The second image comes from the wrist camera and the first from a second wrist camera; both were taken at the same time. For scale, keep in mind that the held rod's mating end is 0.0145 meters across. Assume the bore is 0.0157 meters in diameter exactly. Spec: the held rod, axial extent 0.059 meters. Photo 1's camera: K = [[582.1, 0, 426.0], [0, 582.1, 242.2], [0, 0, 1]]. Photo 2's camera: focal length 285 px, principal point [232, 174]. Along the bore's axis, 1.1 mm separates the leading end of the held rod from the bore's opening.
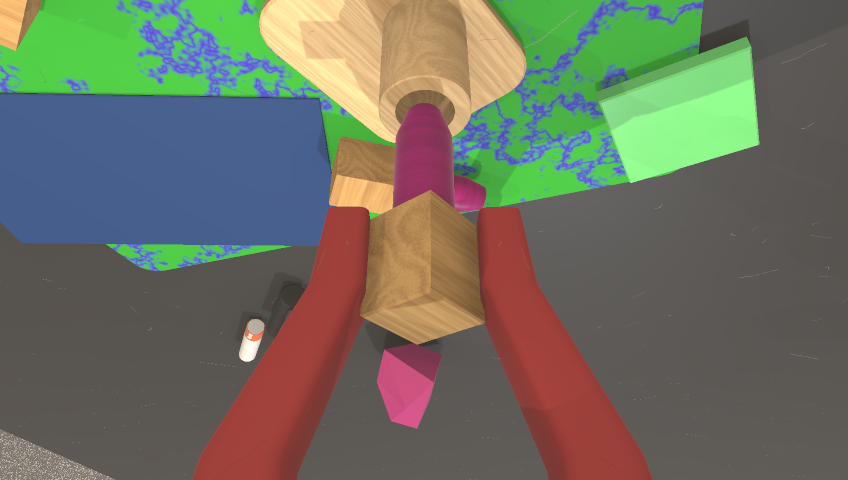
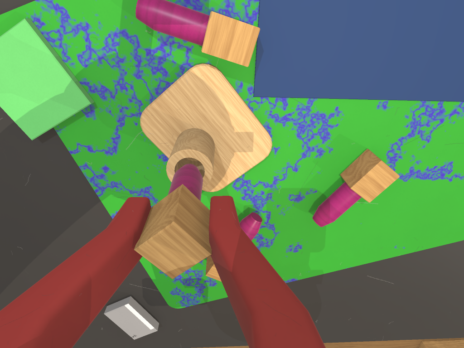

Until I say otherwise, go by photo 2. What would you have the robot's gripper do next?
It's lined up and straight, so guide it straight in.

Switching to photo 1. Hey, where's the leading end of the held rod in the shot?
[424, 116]

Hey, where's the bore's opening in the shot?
[425, 112]

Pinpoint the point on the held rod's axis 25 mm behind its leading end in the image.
[423, 191]

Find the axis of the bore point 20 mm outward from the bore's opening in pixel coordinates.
[425, 171]

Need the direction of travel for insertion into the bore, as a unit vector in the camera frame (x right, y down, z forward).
[-0.01, -0.84, 0.55]

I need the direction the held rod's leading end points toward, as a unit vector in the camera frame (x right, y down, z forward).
[0.00, -0.84, 0.55]

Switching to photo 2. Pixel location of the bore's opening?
[189, 171]

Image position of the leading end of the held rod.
[189, 171]

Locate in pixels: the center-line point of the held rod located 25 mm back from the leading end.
[184, 198]

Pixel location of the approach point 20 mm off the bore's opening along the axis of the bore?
[185, 191]

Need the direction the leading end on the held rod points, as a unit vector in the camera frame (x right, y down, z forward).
[-0.03, -0.47, 0.88]

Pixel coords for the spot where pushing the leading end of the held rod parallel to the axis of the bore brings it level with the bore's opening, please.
[190, 170]

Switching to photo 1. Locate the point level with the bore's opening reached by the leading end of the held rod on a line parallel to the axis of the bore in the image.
[424, 113]
